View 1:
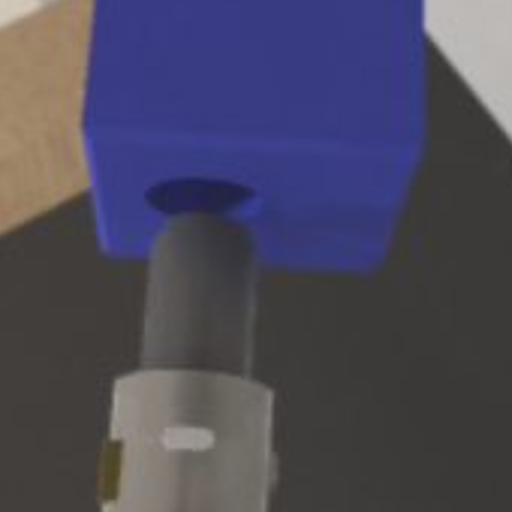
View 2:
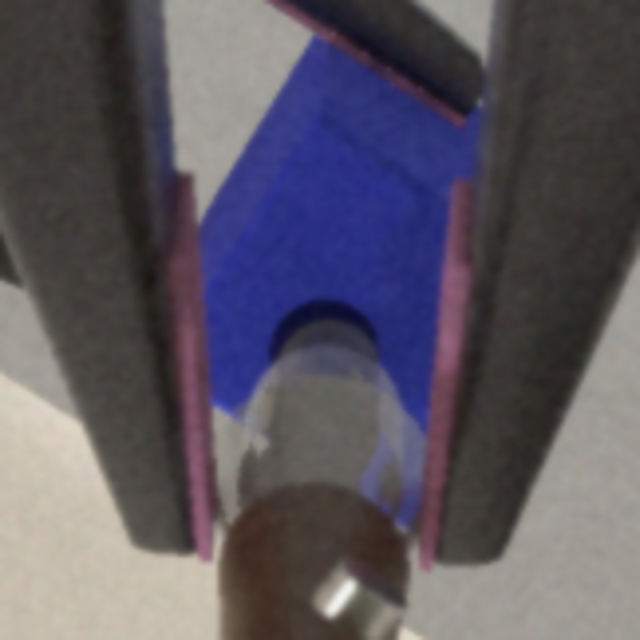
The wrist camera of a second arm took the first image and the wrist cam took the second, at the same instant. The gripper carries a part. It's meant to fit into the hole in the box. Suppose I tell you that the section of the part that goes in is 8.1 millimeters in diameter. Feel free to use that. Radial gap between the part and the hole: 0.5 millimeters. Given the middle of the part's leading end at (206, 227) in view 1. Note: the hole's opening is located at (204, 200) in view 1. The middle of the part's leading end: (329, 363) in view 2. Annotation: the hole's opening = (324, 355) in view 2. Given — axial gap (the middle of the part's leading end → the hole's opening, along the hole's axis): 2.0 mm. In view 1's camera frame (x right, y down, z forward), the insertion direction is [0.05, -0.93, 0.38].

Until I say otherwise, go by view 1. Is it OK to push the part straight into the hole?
Yes. It's lined up and straight, so push it straight in.
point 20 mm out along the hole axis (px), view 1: (186, 458)
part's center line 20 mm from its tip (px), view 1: (186, 487)
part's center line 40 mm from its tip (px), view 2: (313, 577)
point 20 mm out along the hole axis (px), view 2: (316, 445)
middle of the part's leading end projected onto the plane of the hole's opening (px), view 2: (330, 354)
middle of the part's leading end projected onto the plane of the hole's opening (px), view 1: (208, 202)
